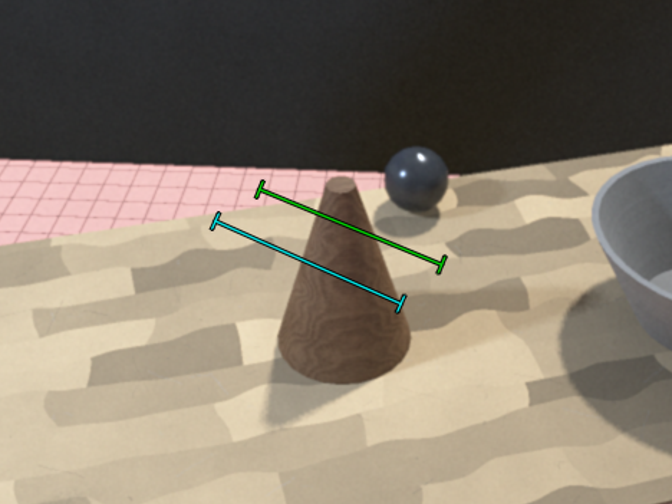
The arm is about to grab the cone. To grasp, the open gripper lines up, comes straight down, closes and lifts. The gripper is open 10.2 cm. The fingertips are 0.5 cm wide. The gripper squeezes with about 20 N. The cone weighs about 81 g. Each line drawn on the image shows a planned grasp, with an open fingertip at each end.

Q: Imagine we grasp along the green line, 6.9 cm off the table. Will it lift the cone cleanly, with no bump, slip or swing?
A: Yes
